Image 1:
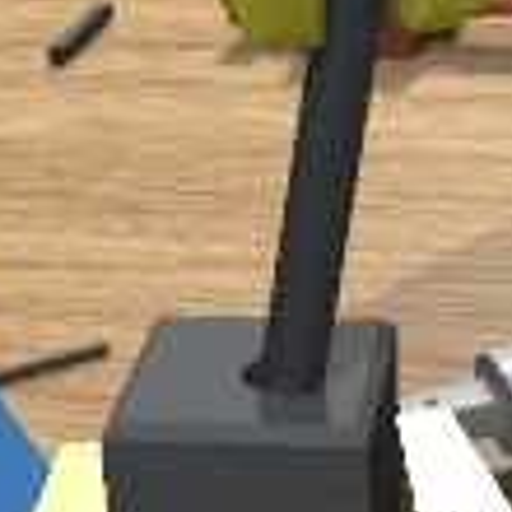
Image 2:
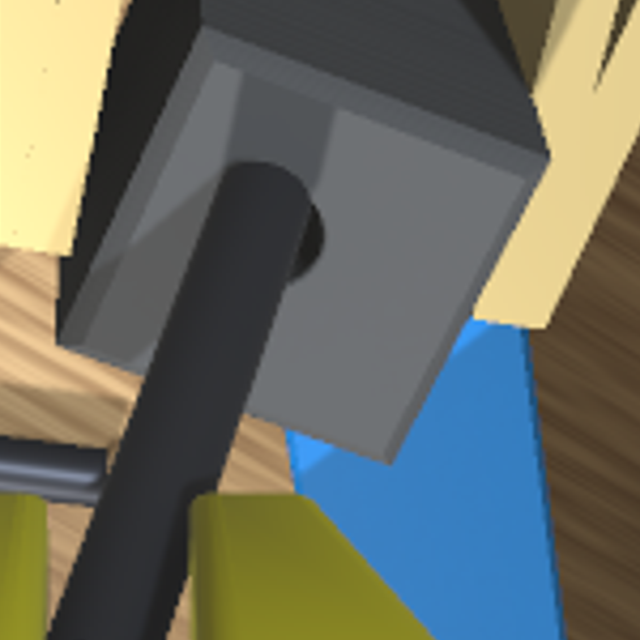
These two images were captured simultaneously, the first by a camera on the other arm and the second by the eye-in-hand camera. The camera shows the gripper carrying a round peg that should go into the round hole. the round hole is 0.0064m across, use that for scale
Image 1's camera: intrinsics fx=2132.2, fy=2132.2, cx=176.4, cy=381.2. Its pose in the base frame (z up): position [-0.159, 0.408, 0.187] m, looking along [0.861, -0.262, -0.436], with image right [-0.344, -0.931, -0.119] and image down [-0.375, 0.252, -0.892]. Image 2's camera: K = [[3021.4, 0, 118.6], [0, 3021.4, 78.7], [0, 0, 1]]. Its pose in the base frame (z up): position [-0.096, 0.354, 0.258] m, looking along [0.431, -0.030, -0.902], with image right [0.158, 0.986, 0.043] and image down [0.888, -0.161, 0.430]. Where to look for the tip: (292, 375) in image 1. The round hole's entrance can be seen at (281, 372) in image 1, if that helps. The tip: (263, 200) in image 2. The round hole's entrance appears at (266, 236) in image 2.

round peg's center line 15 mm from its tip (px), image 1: (321, 185)
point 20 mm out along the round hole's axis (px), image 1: (268, 134)
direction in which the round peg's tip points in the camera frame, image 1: [-0.14, 0.97, 0.21]
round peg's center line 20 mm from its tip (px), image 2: (175, 446)
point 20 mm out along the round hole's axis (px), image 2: (284, 424)
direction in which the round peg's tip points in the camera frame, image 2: [0.25, -0.57, 0.78]
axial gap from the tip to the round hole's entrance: 1.0 mm
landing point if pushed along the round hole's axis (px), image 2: (263, 192)
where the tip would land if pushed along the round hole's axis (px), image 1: (292, 386)
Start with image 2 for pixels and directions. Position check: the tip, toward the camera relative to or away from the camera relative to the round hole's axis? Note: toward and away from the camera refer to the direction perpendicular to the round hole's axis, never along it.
toward
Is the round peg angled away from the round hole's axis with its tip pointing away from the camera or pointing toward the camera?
toward
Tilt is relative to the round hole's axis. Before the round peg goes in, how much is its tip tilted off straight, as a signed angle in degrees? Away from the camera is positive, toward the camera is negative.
-10°
